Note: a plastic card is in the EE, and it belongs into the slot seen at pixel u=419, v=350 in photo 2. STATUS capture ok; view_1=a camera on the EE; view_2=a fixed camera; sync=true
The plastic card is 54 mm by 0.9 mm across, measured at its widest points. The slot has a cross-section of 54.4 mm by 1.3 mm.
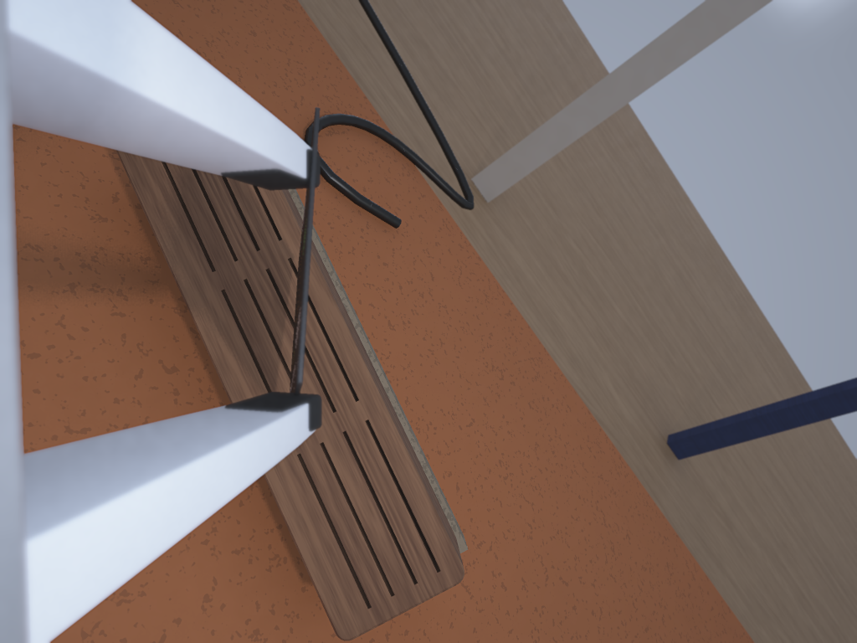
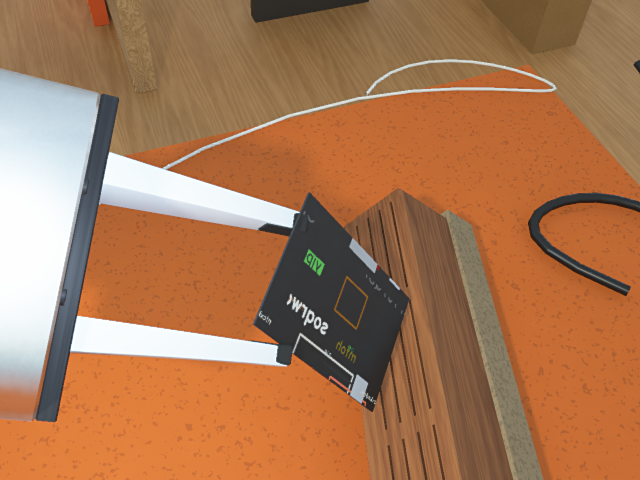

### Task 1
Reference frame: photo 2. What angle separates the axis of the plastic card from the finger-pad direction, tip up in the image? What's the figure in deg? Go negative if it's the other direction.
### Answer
-17

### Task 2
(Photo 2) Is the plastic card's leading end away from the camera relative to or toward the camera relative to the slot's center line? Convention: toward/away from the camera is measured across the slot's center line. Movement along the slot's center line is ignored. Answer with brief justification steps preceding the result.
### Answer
Tip at (391, 353), slot at (419, 350)
Gap along the axis ≈ 9.1 mm
Pushed straight in, it lands at (404, 359)
Its miss has a component of 10.0 px away from the camera
Scale that way ≈ 1.64 px/mm
Offset = 10.0 / 1.64 = 6.1 mm
Final answer: Away

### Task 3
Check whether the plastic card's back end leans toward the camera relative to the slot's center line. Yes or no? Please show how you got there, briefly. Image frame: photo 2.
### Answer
If it were straight, the plastic card would be seen about 46° from end-on
It's seen about 36° from end-on
Its back end leans 46 - 36 = 10° toward the camera, so its tip points away from the camera
Final answer: Yes

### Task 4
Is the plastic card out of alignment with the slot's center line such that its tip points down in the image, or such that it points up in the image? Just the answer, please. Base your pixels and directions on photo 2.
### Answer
Down

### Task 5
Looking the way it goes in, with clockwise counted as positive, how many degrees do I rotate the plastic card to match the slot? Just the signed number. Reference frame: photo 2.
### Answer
-28

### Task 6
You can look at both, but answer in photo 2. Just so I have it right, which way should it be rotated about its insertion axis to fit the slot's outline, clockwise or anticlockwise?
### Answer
Anticlockwise

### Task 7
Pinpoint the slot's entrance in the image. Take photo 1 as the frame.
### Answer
(323, 328)

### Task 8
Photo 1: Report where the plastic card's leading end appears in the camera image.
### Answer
(294, 338)

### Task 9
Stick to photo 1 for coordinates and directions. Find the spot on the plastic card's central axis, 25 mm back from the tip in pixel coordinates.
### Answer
(297, 319)

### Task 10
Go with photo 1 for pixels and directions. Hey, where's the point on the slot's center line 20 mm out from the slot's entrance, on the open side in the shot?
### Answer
(312, 322)

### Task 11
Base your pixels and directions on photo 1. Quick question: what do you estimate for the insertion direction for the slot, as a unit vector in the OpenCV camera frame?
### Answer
[-0.02, 0.11, 0.99]

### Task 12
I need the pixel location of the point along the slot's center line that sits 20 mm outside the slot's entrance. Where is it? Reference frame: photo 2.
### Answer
(388, 337)

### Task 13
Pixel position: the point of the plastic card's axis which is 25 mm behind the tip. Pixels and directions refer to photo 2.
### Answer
(364, 329)

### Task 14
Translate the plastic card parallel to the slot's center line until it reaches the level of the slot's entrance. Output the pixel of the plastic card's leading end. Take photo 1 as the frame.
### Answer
(300, 340)

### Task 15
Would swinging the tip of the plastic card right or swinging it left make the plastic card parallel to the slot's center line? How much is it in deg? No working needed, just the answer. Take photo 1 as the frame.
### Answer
Right, 13 deg
